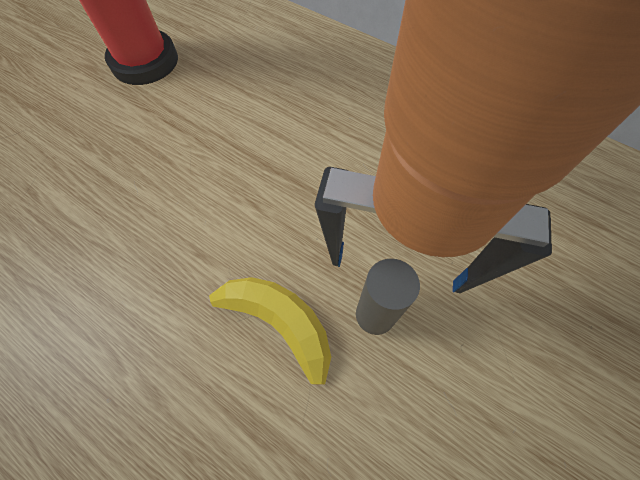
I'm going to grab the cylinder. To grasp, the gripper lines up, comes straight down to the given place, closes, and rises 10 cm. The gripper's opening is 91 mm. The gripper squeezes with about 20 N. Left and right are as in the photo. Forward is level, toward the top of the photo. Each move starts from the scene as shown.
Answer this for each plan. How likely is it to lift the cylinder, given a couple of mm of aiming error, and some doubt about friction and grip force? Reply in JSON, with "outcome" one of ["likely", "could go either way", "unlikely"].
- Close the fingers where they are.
{"outcome": "unlikely"}
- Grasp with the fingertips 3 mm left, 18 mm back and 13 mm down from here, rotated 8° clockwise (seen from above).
{"outcome": "likely"}
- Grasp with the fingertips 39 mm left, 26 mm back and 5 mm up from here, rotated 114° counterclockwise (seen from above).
{"outcome": "unlikely"}
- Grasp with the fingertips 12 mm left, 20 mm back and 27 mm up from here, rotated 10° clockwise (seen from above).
{"outcome": "likely"}
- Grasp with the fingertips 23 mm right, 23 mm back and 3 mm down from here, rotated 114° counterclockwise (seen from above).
{"outcome": "unlikely"}
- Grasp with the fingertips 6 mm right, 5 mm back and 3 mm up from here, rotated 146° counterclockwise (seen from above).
{"outcome": "unlikely"}
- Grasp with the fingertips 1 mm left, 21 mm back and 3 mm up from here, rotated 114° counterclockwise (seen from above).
{"outcome": "likely"}
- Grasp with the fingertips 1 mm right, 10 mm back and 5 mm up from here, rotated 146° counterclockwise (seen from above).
{"outcome": "could go either way"}
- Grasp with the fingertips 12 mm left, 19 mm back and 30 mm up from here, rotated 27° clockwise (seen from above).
{"outcome": "likely"}
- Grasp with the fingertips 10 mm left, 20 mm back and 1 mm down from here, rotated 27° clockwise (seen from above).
{"outcome": "likely"}
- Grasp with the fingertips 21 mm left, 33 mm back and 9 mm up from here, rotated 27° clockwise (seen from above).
{"outcome": "unlikely"}
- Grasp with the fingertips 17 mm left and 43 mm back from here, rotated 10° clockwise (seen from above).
{"outcome": "unlikely"}
